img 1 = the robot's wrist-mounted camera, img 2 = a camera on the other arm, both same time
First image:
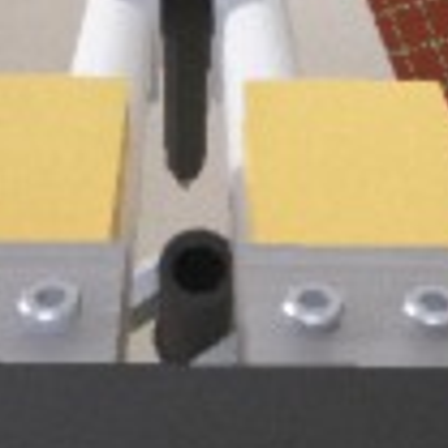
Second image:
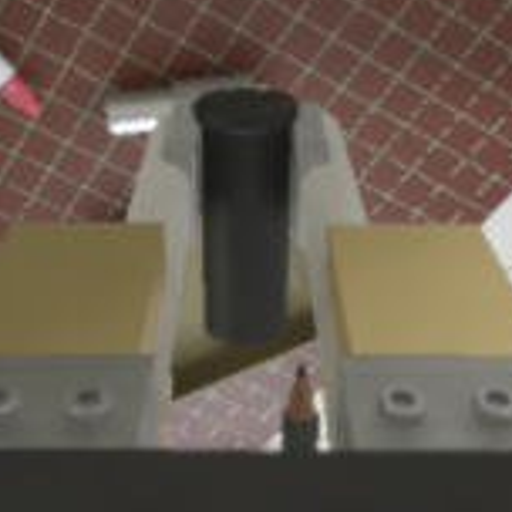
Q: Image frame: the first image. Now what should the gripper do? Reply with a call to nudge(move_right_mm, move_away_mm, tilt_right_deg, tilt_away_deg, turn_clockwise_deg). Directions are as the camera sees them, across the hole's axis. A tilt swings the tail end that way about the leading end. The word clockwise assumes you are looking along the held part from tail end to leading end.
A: nudge(3.3, -11.9, 0, 0, 0)
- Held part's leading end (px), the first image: (184, 188)
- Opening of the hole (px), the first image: (198, 267)
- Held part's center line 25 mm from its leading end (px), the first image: (185, 129)
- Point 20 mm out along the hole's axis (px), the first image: (200, 227)
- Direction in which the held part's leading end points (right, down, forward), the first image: [-0.02, 0.60, 0.80]
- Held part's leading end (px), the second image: (301, 362)
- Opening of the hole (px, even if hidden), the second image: (245, 324)
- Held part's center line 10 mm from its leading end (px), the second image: (301, 406)
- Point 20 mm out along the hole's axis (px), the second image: (245, 416)
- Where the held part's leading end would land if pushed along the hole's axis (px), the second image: (302, 313)
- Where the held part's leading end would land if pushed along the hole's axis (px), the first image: (184, 211)
